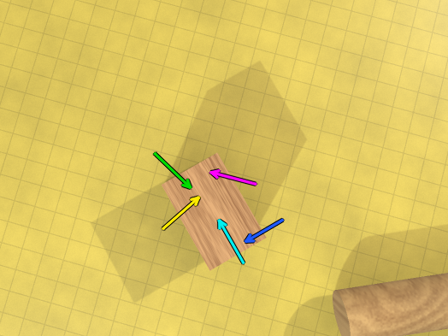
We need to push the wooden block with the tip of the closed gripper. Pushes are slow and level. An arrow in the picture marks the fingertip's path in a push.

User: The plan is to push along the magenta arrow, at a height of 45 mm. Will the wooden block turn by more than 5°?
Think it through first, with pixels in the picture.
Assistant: The push goes from (255, 183) to (211, 172).
In the picture, it goes mostly left.
The center of mass is at (212, 208).
The push's line passes above the center of mass.
Pushing left, above the center of mass, turns it counterclockwise.
Answer: Yes
